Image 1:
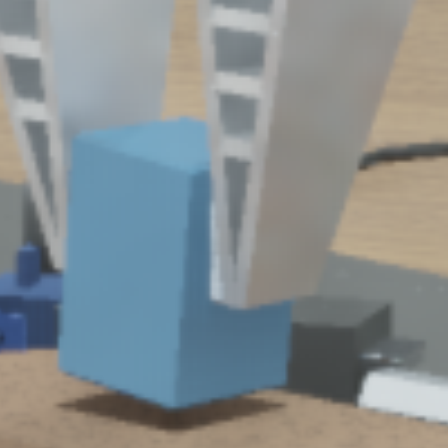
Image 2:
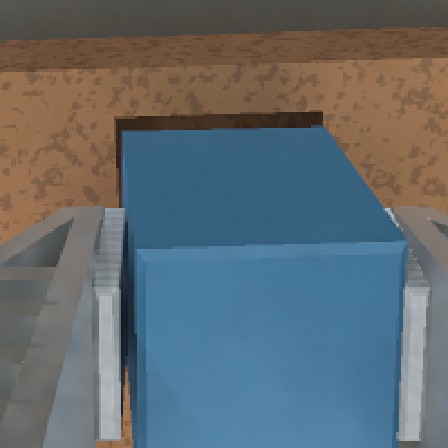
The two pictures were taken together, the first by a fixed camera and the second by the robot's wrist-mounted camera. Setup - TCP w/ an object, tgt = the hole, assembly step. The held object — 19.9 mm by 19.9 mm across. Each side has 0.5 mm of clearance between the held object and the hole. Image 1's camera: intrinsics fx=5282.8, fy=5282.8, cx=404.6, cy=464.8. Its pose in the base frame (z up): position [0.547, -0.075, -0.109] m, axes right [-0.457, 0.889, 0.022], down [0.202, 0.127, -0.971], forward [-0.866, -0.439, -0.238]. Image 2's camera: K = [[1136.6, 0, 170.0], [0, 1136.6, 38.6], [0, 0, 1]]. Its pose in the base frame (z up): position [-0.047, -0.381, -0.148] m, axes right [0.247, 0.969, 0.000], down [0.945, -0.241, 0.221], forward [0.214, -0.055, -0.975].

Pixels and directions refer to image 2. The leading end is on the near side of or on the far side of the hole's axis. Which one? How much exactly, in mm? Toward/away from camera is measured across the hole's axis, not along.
0.0 mm
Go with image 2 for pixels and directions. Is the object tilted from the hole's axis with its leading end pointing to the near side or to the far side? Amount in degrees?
0°
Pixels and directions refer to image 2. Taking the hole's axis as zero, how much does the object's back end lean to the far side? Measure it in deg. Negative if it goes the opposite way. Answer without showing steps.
0
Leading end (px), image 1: (171, 381)
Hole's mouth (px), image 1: (170, 405)
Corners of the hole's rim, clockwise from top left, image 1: (50, 405), (164, 378), (290, 405), (177, 433)
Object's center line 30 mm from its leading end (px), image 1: (189, 143)
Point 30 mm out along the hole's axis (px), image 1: (173, 165)
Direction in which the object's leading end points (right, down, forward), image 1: [-0.08, 0.96, 0.28]
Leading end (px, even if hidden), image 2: (222, 222)
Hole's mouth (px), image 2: (221, 212)
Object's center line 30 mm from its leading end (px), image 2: (271, 372)
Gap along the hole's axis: 3.0 mm
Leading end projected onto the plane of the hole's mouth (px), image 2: (221, 211)
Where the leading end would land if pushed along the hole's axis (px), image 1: (171, 405)
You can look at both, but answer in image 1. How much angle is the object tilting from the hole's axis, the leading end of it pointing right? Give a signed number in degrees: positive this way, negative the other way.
-3
